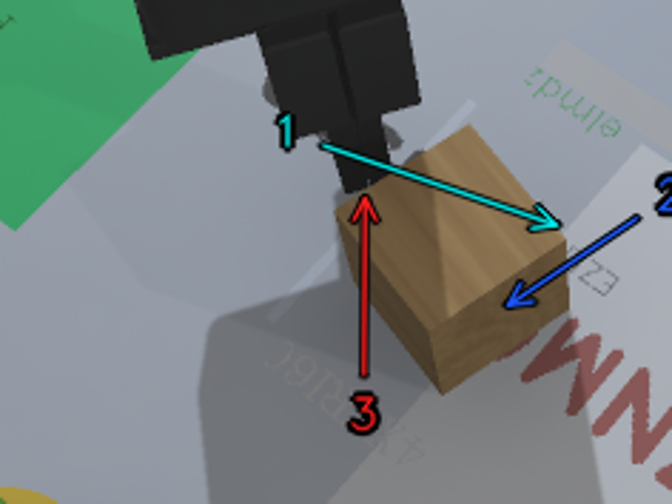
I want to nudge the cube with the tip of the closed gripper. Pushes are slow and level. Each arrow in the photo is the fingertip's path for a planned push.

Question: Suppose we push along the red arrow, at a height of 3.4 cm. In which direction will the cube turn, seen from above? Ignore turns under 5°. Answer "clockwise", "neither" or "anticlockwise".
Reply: clockwise
